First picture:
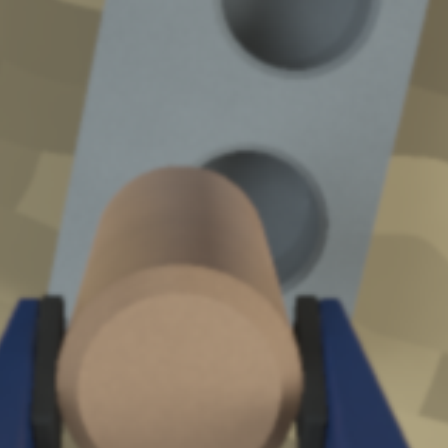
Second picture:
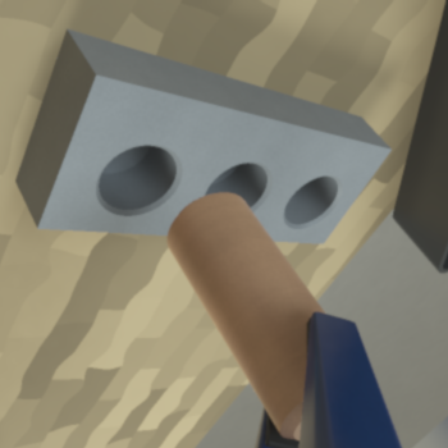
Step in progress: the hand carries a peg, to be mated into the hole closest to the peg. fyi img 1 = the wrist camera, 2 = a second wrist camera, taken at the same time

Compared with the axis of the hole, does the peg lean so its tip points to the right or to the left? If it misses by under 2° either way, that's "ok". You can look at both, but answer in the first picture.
ok

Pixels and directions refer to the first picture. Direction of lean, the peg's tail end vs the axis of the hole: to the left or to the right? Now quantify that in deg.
1° left

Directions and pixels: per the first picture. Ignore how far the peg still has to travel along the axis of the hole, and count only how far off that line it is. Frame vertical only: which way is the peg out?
Toward the top

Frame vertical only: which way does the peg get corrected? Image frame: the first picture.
Toward the bottom
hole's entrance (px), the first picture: (246, 224)
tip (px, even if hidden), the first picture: (179, 245)
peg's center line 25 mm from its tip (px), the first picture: (179, 295)
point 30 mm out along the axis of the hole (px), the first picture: (259, 271)
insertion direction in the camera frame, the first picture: [-0.01, -0.19, 0.98]
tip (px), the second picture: (205, 222)
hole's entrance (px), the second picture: (140, 181)
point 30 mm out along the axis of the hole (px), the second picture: (187, 259)
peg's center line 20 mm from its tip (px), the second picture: (243, 280)
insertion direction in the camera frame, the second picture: [-0.51, -0.73, 0.45]
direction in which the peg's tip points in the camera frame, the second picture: [-0.51, -0.73, 0.45]
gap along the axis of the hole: 28.1 mm
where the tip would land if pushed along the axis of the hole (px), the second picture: (158, 150)
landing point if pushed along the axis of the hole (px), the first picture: (178, 205)
